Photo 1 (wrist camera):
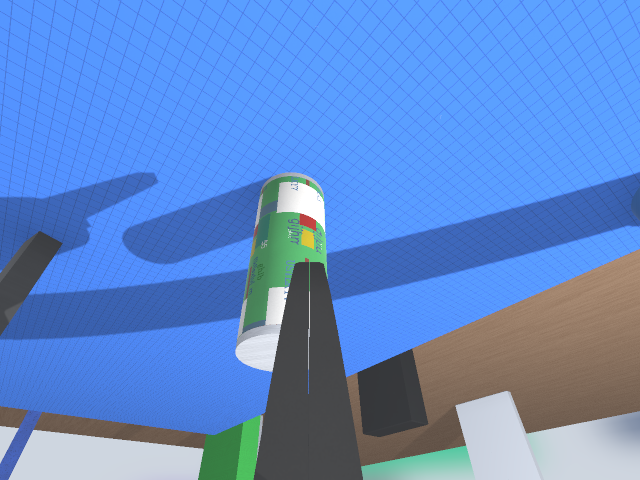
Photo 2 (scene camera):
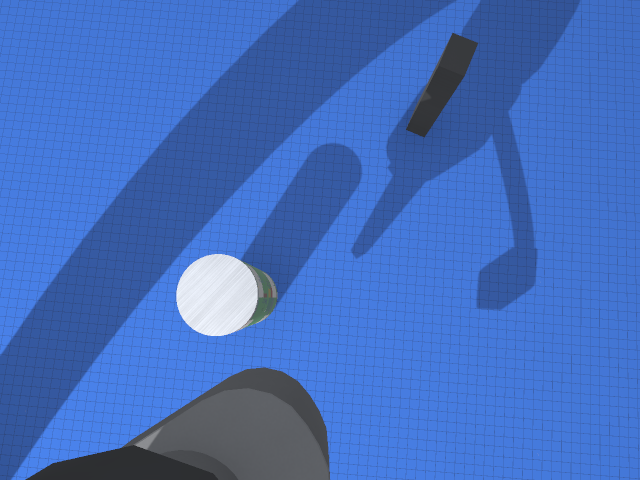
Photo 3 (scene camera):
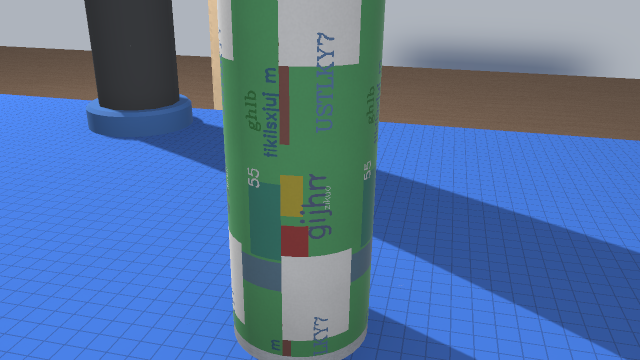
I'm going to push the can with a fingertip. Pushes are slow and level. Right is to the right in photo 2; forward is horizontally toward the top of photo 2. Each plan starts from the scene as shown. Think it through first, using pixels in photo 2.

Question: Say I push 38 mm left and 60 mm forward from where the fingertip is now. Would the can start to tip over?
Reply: Center of mass: [236, 295]
Path: [256, 400] to [200, 306]
The push is 127 mm up, and the edge of the base is 26 mm past the center of mass.
Tipping takes table friction over about 0.2, and most tables have more.
Answer: Yes

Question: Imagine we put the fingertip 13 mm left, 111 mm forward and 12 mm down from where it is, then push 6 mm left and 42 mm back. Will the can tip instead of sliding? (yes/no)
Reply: Center of mass: [236, 295]
Path: [243, 233] to [233, 293]
The push is 115 mm up, and the edge of the base is 26 mm past the center of mass.
Tipping takes table friction over about 0.2, and most tables have more.
Answer: yes
